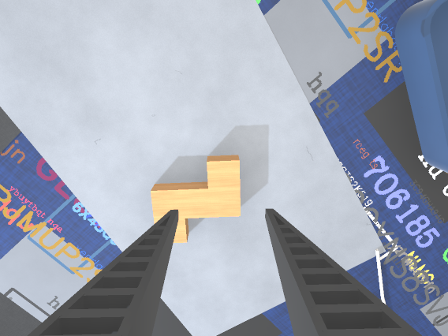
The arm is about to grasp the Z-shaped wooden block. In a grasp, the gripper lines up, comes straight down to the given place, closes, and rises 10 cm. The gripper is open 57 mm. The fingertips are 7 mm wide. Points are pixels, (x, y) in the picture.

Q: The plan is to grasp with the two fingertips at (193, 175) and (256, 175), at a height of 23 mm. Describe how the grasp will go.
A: The fingers miss it, and close on air.
